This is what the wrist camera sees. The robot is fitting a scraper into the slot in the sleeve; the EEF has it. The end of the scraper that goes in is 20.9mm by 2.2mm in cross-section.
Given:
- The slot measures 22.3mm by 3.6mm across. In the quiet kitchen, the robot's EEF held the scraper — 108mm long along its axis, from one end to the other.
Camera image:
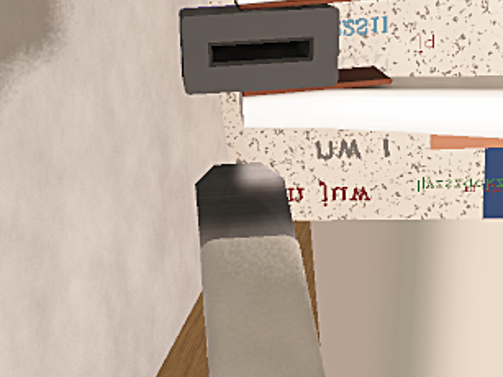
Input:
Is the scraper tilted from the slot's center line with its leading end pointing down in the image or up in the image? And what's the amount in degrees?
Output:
up, 20°

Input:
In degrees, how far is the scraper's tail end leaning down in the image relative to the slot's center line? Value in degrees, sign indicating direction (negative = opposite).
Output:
20

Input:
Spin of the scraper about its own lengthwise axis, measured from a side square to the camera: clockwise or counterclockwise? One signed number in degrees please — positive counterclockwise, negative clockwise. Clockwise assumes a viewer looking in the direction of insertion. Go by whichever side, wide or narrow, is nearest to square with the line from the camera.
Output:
-7

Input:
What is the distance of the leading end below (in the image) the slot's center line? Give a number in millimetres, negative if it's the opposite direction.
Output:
25.6

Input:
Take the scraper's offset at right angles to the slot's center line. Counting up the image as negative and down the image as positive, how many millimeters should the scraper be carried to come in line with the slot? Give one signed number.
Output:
-25.6 mm

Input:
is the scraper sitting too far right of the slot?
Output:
no

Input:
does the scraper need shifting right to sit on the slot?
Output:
yes

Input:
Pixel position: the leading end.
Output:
(236, 165)

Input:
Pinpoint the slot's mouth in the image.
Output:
(260, 51)

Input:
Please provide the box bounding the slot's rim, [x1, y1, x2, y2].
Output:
[211, 40, 310, 63]

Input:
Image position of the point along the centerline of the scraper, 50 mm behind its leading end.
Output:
(256, 306)

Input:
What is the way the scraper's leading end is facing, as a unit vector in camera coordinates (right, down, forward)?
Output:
[-0.03, -0.74, 0.67]

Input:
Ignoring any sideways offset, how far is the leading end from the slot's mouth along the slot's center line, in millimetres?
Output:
Unclear from nearly end-on: roughly 0 to 11 mm. A side view would settle it.

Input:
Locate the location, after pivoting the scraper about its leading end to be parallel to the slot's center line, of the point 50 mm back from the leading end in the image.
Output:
(258, 227)

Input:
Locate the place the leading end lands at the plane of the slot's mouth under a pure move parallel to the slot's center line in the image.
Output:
(236, 164)

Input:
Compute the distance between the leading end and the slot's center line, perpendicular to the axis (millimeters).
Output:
26.0 mm
